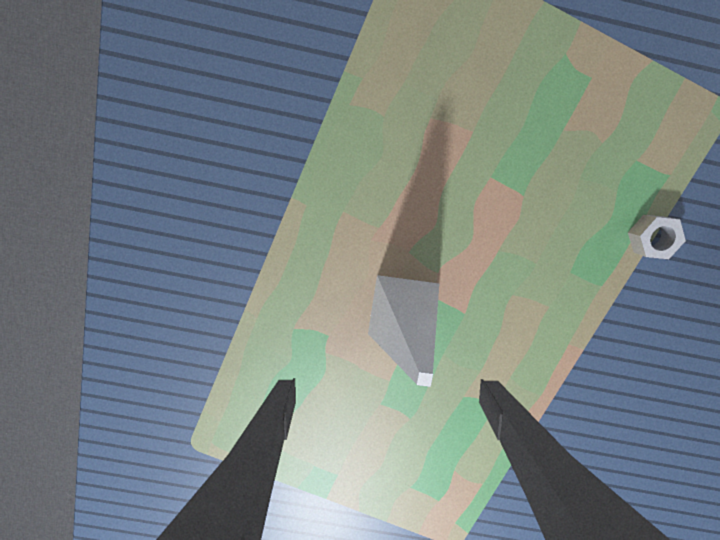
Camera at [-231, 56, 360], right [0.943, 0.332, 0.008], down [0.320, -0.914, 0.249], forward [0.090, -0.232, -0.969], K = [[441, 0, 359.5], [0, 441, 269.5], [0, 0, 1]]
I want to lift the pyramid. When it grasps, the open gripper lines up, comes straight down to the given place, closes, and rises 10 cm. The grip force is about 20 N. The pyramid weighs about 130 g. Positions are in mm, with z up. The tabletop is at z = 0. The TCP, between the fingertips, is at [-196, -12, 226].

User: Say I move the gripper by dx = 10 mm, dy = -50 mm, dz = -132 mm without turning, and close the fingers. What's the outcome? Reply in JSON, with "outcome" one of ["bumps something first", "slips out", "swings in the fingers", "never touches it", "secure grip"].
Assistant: {"outcome": "bumps something first"}
